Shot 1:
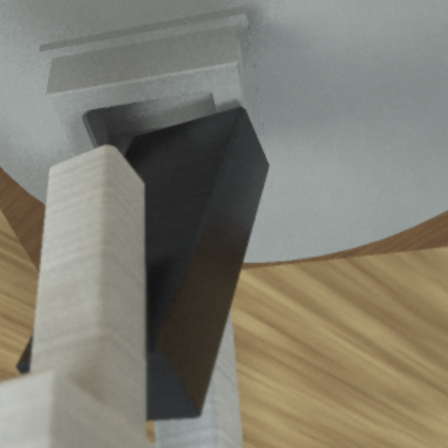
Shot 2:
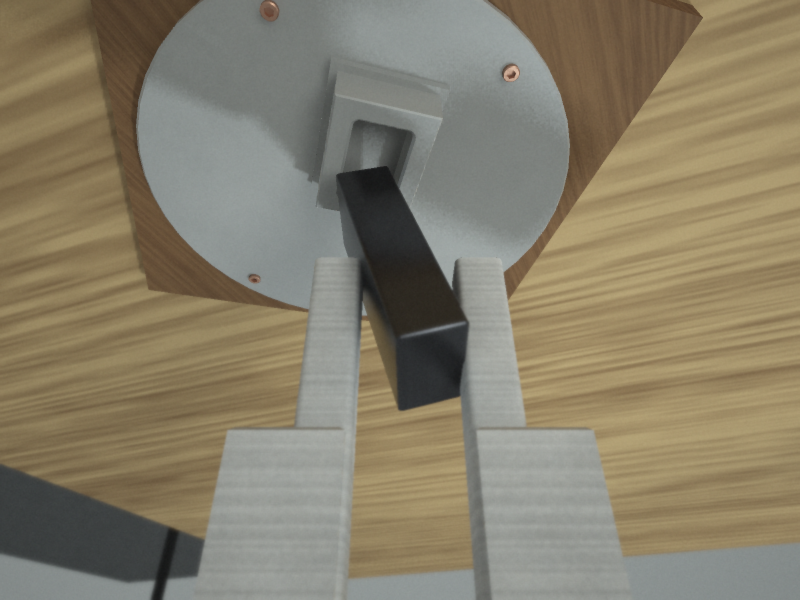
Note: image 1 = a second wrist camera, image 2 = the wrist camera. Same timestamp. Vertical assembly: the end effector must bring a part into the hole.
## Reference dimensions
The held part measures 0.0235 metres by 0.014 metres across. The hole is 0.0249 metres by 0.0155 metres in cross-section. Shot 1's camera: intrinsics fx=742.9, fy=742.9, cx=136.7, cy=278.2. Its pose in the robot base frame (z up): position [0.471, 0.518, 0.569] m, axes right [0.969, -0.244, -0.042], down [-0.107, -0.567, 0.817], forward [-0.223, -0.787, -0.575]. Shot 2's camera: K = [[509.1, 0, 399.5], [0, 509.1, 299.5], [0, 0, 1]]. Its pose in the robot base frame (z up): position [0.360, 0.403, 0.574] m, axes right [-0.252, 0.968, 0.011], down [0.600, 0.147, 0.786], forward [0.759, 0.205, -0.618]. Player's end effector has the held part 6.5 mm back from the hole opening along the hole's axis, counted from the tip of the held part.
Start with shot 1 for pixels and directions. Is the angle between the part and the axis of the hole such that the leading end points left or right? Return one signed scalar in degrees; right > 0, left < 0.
14
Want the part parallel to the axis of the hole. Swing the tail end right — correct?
Yes
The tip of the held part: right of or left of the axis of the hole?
Right
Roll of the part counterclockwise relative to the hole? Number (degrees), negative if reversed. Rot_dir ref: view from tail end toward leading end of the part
15
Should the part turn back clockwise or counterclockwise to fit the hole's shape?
clockwise
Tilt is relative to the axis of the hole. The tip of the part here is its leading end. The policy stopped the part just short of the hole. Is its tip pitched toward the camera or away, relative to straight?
Its tip is pitched away from the camera.
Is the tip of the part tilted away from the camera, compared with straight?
Yes
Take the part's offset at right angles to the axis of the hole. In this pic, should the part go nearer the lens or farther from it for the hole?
Farther
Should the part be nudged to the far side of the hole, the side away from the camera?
Yes
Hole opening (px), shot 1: (155, 133)
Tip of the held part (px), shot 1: (200, 152)
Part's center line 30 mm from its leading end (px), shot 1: (159, 255)
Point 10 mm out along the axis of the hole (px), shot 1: (154, 170)
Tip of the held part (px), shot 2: (365, 207)
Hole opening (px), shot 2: (373, 167)
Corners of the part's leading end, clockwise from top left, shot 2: (335, 173), (388, 164), (391, 237), (343, 245)
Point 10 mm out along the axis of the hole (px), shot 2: (373, 191)
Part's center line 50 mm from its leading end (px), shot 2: (419, 339)
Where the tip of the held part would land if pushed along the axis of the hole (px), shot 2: (365, 191)
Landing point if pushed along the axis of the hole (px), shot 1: (200, 127)
